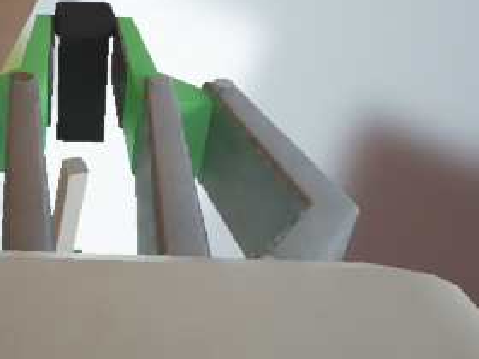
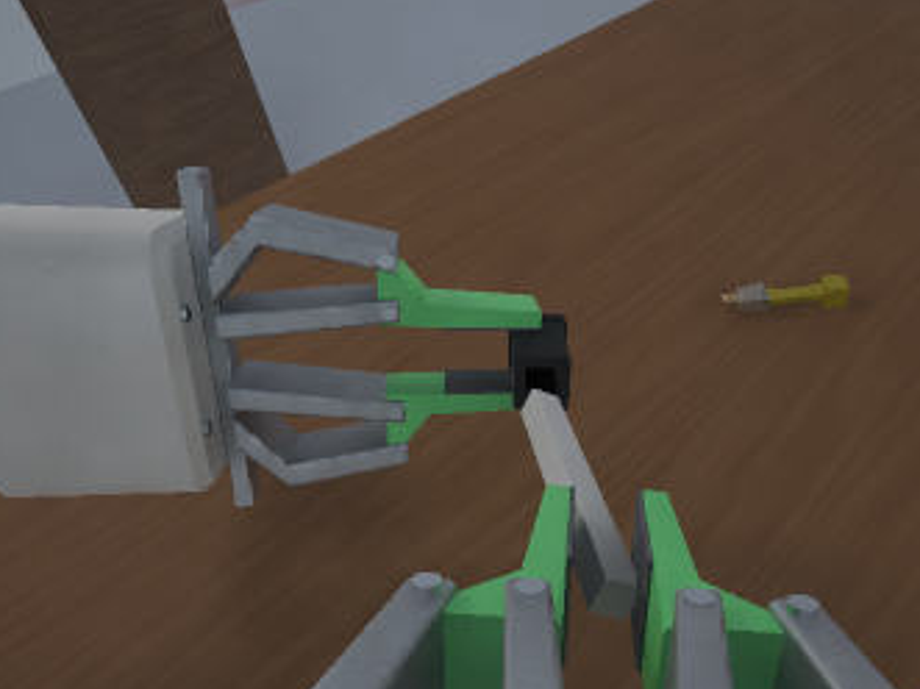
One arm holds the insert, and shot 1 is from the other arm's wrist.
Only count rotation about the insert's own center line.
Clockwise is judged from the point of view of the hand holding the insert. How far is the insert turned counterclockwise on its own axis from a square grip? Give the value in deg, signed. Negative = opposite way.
-24
